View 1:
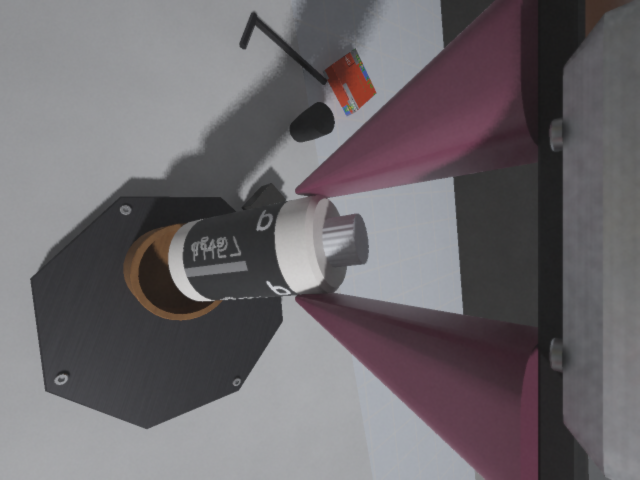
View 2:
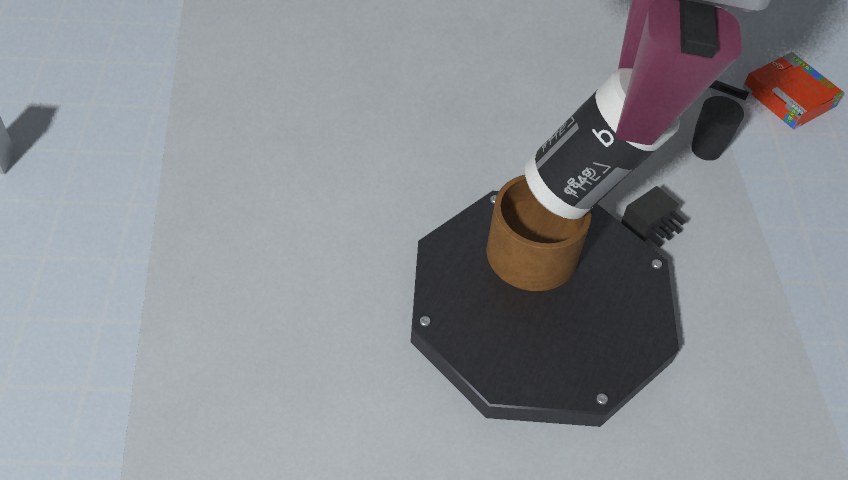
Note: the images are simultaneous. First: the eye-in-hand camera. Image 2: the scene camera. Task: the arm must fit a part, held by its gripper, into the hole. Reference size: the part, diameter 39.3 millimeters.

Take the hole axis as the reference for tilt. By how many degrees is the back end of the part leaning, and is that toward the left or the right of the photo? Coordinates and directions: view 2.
27°, toward the right.

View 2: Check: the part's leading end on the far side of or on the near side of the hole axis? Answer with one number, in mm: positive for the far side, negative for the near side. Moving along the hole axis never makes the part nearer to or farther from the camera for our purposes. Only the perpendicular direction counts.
6

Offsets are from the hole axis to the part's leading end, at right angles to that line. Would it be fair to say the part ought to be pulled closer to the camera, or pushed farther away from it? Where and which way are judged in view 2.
pulled

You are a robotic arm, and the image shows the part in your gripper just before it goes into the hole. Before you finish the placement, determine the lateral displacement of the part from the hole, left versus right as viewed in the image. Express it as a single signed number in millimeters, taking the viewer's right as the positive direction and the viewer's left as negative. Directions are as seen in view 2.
+3 mm

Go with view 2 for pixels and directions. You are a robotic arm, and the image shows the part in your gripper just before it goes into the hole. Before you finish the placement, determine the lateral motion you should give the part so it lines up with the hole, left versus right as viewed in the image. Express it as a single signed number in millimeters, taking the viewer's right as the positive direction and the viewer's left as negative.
-3 mm

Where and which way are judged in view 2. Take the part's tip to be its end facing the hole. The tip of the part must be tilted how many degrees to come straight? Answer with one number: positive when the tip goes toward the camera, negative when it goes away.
-12°

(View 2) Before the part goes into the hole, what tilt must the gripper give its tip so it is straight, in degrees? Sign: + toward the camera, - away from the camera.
-12°
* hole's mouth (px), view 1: [187, 271]
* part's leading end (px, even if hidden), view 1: [200, 260]
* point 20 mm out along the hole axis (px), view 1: [199, 274]
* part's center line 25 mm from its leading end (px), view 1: [241, 255]
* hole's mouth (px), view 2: [542, 209]
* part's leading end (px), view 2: [554, 189]
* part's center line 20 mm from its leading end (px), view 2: [579, 165]
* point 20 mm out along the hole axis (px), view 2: [549, 183]
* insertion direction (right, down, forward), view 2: [-0.05, 0.60, 0.80]
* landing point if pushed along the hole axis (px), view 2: [550, 201]
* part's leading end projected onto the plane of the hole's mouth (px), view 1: [195, 260]

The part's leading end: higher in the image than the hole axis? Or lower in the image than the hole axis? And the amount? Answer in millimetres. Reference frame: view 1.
6 mm higher

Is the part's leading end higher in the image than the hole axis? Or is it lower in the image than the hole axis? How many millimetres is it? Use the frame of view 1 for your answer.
6 mm higher

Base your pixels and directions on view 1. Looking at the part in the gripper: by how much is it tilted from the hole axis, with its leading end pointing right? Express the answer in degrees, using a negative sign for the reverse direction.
-28

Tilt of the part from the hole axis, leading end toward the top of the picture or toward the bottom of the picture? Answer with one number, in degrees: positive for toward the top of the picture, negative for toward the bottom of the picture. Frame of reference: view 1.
-7

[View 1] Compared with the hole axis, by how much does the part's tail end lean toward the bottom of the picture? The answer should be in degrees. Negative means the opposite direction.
-7
